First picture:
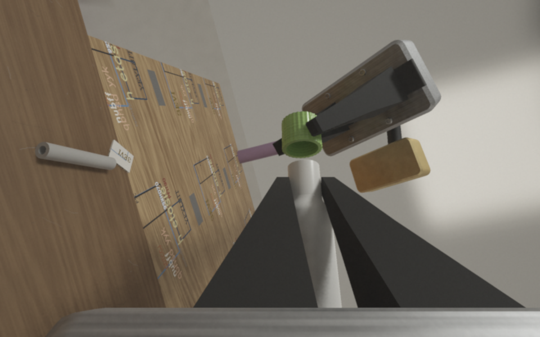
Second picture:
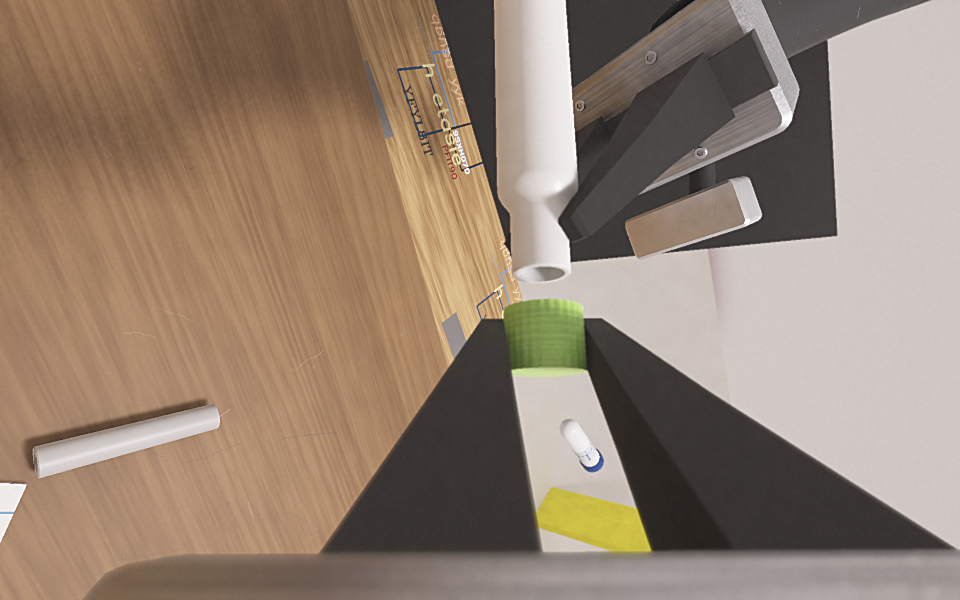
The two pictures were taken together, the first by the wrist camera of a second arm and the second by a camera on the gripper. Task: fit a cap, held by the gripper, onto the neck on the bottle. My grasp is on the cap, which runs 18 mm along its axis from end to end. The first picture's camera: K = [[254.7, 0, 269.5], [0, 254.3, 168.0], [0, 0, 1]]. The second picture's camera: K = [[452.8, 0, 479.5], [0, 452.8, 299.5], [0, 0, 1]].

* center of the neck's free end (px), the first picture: (303, 166)
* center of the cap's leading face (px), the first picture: (302, 149)
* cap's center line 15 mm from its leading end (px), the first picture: (300, 126)
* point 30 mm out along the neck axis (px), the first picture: (300, 120)
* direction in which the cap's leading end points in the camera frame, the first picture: [0.01, 0.91, -0.42]
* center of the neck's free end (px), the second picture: (541, 274)
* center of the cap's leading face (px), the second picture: (542, 309)
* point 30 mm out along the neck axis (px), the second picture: (545, 378)
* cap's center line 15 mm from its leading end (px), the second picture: (544, 362)
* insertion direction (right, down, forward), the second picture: [-0.01, -0.96, 0.27]
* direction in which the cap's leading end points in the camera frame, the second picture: [-0.01, -0.96, 0.27]
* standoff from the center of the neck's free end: 10 mm
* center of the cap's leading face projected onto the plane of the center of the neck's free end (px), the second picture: (541, 274)
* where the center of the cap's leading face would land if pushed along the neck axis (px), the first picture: (303, 166)
